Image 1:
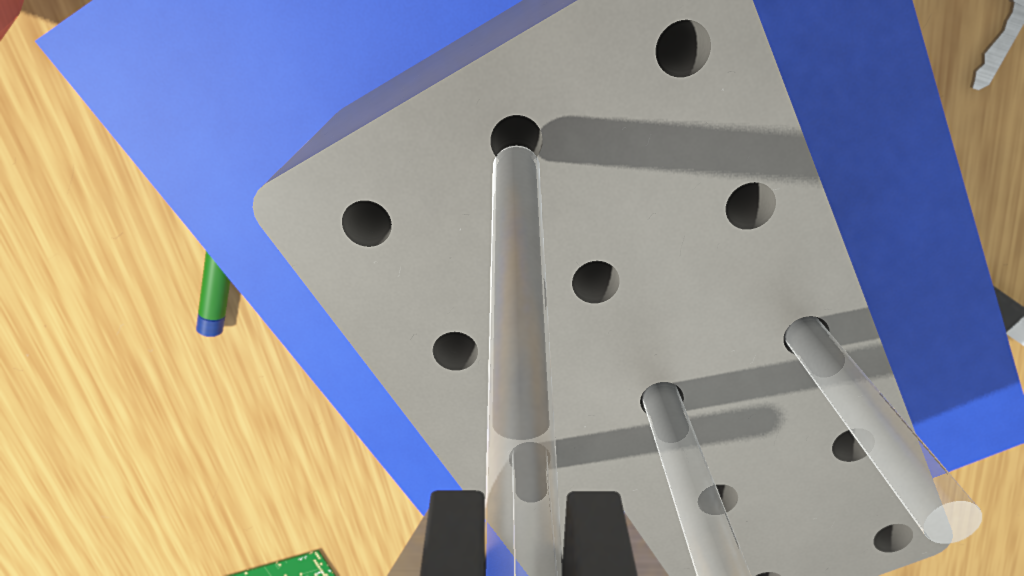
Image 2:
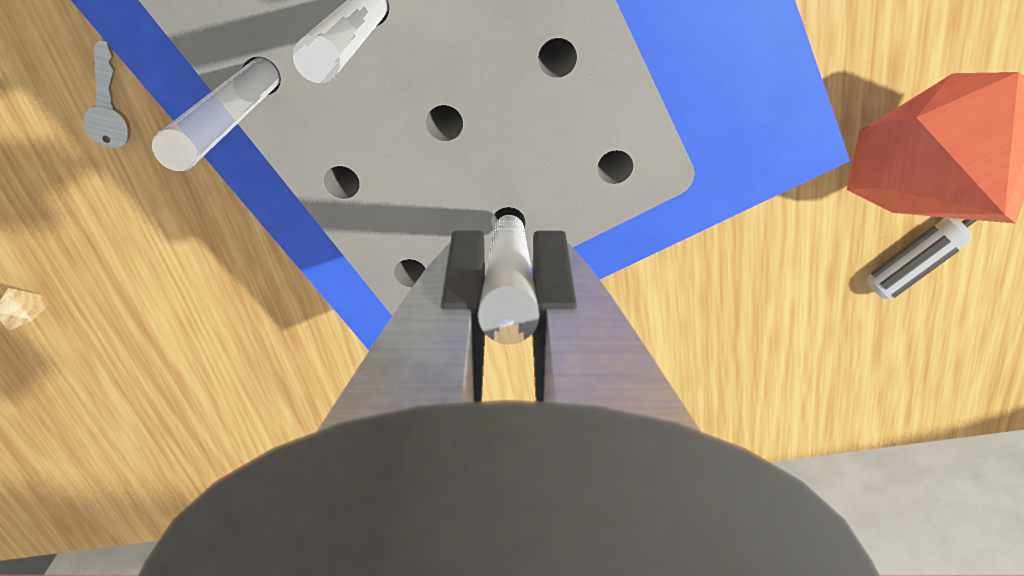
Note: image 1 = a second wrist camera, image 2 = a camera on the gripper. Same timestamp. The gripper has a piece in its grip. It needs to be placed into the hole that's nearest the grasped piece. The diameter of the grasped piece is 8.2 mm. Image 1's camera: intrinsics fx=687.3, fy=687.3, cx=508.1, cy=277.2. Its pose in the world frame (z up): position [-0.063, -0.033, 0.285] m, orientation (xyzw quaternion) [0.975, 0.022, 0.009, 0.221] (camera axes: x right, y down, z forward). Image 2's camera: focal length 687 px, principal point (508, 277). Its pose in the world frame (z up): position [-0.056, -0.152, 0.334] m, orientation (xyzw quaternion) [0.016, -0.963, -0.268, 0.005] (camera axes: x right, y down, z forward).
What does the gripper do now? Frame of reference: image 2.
Swing the piece's back end 20 degrees farther from the camera, pivoting on its tip. Move the piece 2 mm farther from the camera. Then slide it straight in.
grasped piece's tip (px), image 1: (516, 163)
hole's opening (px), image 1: (516, 141)
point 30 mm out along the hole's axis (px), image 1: (520, 192)
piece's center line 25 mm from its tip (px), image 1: (518, 262)
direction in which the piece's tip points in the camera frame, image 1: [0.00, -0.71, 0.70]
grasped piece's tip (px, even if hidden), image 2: (509, 229)
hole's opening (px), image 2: (508, 222)
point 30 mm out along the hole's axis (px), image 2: (508, 277)
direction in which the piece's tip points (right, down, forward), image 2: [0.00, -0.19, 0.98]
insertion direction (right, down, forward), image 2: [0.00, -0.52, 0.86]
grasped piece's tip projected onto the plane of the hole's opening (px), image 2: (509, 216)
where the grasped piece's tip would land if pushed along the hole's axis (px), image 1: (515, 151)

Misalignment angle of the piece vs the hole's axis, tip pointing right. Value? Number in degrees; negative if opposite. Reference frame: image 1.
0

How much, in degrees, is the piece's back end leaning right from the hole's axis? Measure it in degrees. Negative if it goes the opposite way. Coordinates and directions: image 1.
0
